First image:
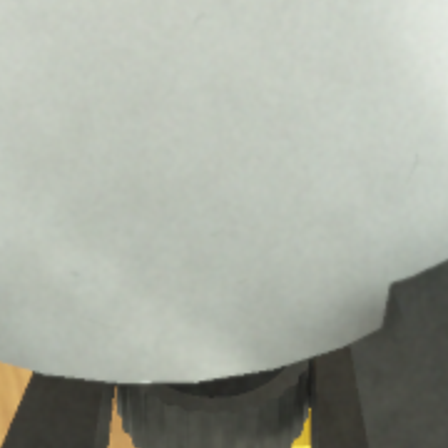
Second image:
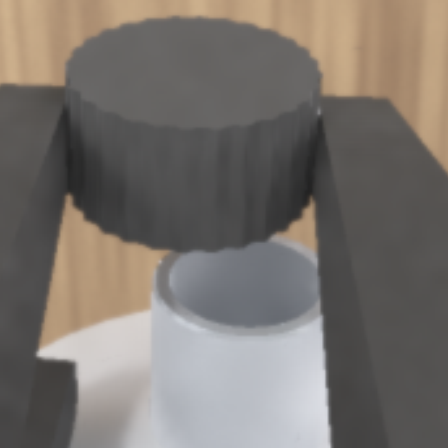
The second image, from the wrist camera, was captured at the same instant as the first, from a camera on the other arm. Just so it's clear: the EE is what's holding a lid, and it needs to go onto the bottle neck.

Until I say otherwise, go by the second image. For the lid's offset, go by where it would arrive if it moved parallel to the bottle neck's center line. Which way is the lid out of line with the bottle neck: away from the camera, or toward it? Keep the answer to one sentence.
It is out of line away from the camera.
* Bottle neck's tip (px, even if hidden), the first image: (160, 300)
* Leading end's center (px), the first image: (213, 330)
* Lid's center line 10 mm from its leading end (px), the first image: (212, 384)
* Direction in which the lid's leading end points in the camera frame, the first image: [-0.02, -0.75, -0.66]
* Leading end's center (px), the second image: (190, 184)
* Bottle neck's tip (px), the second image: (245, 280)
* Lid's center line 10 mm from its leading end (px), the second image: (193, 93)
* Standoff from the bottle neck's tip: 9 mm
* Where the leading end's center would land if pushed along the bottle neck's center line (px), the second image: (188, 258)
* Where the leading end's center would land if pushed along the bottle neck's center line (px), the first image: (214, 279)
